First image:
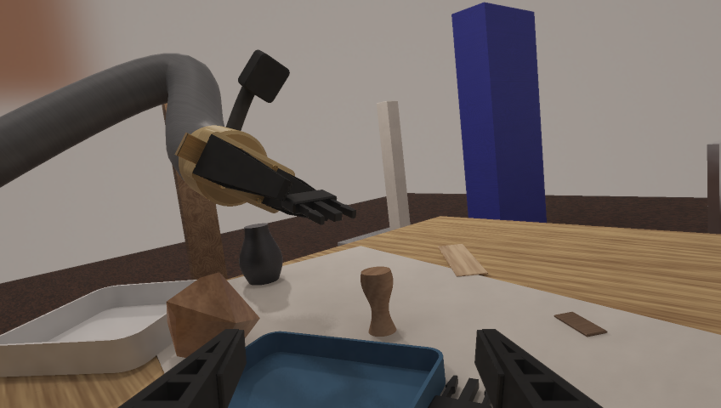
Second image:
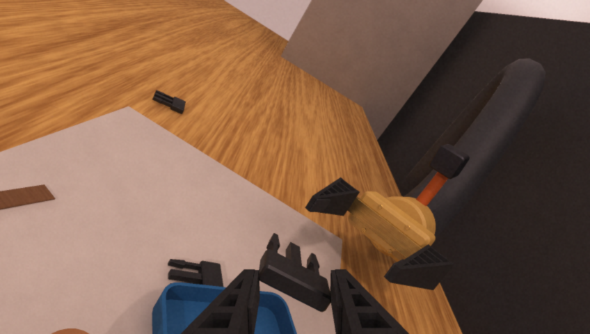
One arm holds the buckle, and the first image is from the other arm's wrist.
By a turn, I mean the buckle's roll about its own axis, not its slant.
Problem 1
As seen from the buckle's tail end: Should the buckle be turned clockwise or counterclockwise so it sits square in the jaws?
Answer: Counterclockwise

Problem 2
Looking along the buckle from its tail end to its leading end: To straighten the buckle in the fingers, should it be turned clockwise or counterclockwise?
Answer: Counterclockwise

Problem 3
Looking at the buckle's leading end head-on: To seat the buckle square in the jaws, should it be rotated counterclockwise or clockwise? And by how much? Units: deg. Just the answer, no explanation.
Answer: Clockwise, 29.9 degrees
